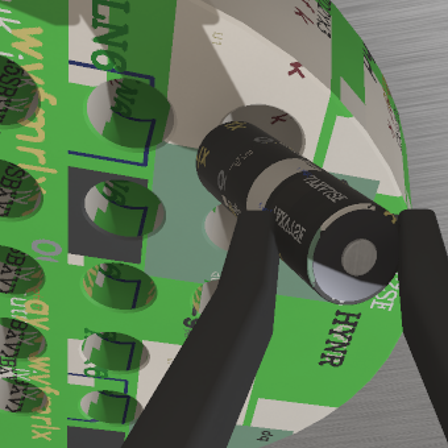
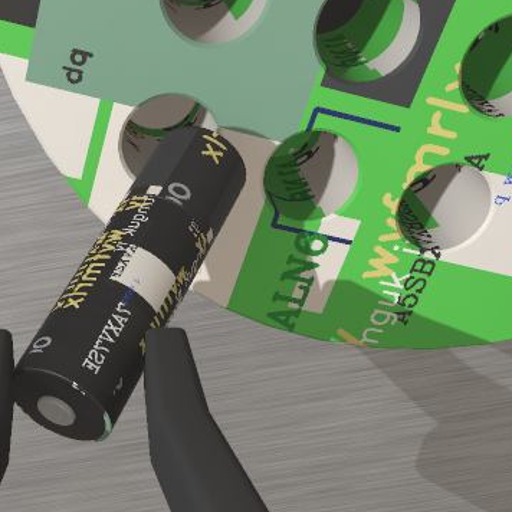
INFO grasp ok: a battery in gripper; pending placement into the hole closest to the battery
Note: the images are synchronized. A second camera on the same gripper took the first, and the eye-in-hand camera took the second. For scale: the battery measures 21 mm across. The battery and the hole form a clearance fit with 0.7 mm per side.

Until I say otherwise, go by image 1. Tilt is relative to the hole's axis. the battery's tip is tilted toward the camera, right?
no
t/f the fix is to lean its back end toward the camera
false
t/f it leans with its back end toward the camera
true
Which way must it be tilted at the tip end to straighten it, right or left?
right
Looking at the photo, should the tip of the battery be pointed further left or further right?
It should be pointed further right.
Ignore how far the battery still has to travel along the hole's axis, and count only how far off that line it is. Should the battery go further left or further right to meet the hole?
right
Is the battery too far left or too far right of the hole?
left
